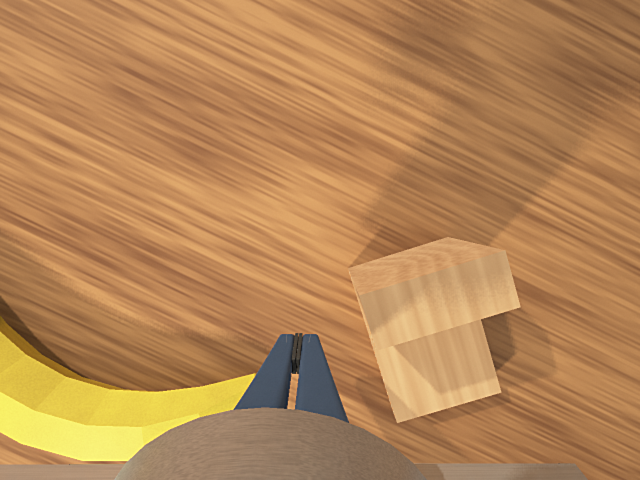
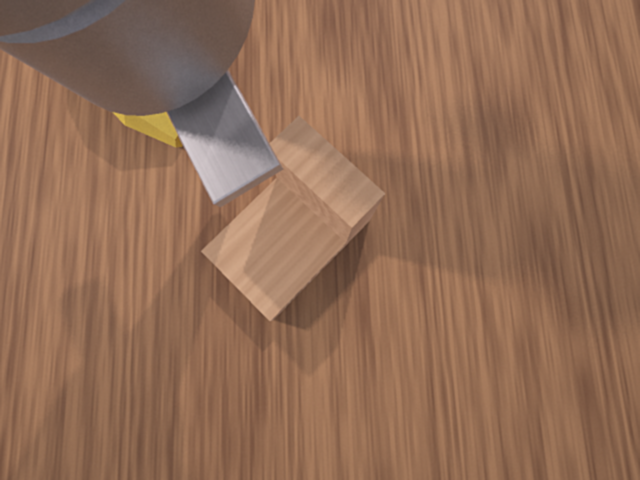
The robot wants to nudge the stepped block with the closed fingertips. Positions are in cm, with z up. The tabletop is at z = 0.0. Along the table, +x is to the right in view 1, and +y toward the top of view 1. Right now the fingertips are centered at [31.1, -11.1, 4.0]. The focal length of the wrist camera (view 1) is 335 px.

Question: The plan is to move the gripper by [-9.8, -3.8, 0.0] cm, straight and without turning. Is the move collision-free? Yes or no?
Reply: Yes

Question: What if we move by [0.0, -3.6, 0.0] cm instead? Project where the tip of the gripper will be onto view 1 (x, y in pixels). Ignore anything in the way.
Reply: [299, 422]

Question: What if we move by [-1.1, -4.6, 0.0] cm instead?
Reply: [274, 444]

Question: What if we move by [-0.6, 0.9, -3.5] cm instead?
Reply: [292, 295]

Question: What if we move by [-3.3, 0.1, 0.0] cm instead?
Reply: [219, 338]

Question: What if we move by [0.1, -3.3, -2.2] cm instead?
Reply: [303, 387]
